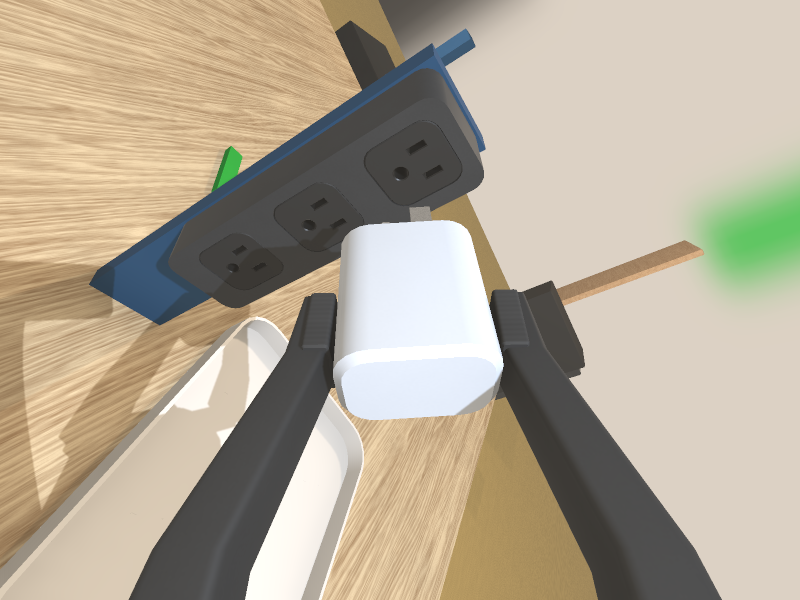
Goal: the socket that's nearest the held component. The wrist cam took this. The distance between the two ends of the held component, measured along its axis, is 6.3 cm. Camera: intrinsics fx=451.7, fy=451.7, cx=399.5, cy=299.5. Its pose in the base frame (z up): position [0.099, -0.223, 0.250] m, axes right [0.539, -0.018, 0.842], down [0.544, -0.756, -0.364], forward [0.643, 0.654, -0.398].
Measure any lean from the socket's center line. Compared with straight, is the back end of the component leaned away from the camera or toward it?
Toward the camera
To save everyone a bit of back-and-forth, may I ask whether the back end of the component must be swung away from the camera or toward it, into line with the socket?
Away
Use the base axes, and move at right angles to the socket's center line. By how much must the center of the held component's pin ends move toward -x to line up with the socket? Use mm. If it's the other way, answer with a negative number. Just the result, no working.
-6.0
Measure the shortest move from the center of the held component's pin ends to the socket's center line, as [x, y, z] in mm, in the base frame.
[6.0, 0.0, 1.8]
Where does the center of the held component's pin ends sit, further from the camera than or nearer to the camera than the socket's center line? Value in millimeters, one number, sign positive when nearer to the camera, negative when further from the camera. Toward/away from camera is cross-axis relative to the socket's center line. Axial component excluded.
4.3
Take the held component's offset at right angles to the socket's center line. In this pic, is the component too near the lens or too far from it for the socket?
Too near
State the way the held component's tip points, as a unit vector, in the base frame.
[0.04, 1.00, -0.06]
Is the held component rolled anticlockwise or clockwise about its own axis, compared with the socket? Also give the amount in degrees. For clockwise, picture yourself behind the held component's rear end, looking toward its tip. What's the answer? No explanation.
31° clockwise
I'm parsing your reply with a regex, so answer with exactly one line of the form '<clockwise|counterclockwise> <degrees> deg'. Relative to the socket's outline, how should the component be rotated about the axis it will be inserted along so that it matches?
counterclockwise 31 deg
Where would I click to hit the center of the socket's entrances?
[413, 166]
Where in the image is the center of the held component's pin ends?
[403, 225]
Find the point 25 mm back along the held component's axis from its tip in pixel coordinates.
[408, 277]
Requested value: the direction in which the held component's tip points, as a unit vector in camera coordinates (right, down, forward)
[-0.05, -0.71, 0.70]
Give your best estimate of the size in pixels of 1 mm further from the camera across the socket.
2.2
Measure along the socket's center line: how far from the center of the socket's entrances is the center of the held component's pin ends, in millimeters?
40.5 mm
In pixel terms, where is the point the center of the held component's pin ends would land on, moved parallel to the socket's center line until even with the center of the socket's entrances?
[401, 157]
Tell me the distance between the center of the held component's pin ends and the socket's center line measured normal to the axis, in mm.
6.2
